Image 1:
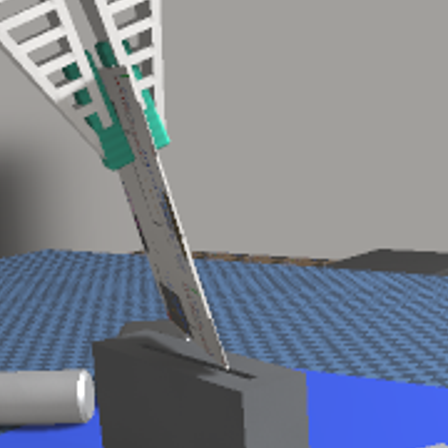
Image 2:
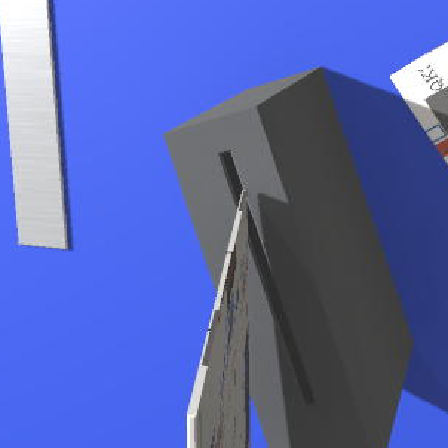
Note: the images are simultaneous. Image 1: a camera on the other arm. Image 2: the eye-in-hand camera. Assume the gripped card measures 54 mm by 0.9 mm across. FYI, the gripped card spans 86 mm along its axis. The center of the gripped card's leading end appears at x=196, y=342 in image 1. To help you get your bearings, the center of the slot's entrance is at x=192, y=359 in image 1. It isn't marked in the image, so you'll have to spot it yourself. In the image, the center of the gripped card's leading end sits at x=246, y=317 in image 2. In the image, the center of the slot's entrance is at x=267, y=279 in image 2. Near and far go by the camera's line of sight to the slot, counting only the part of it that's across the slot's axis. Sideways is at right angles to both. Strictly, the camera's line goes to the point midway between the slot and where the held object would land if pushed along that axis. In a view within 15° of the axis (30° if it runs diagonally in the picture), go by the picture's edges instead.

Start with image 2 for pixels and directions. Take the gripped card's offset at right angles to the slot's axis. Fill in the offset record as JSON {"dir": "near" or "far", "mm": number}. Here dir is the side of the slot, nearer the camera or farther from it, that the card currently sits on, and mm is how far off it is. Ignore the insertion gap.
{"dir": "far", "mm": 8.4}
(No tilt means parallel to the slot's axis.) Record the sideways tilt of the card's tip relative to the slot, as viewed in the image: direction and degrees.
Left, 11°
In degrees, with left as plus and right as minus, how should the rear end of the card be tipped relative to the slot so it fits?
+11°
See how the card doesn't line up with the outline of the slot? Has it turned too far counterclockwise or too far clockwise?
clockwise
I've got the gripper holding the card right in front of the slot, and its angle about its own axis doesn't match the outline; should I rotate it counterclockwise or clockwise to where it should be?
Rotate it 18° counterclockwise.
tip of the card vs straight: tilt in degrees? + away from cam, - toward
+12°
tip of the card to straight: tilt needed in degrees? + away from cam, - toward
-12°
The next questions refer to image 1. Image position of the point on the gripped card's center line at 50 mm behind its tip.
x=143, y=187
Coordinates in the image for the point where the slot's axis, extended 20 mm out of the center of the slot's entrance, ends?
x=188, y=293
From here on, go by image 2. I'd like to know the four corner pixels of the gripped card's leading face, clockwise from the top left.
x=242, y=196, x=247, y=196, x=250, y=436, x=246, y=436
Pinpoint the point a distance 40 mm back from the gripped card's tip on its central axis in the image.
x=232, y=423
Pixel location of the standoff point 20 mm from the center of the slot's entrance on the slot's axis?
x=235, y=323
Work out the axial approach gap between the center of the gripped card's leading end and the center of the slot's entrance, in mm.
3.0 mm
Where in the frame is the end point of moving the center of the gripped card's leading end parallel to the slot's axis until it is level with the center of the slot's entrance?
x=251, y=311
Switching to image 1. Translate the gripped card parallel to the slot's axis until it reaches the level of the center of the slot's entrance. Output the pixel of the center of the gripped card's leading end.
x=197, y=352
